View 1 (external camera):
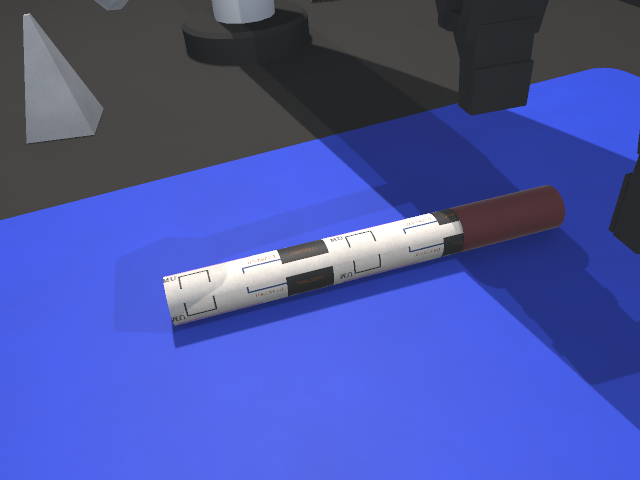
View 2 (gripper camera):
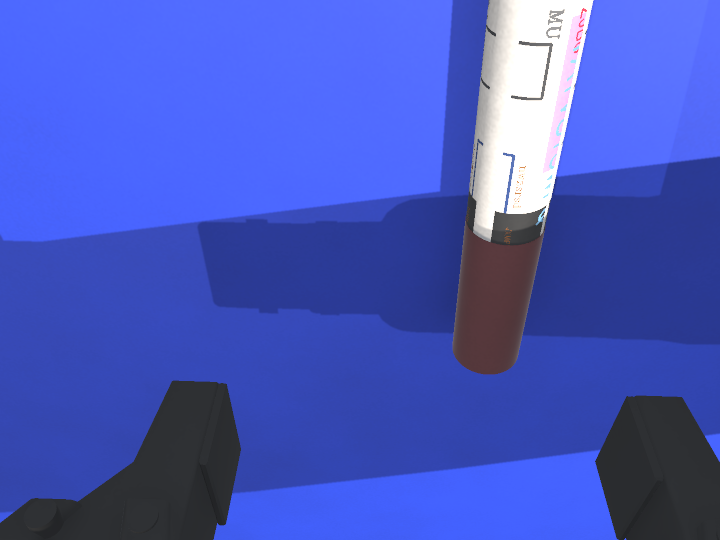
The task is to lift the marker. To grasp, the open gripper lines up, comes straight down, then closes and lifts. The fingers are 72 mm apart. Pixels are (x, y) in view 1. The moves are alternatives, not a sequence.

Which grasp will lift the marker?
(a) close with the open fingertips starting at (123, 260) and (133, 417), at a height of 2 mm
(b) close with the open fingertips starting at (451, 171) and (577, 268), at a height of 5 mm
(b)

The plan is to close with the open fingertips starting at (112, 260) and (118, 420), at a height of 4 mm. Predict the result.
The fingers miss it, and close on air.

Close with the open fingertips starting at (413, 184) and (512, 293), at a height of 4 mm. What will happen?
It's held firmly, and lifts cleanly.
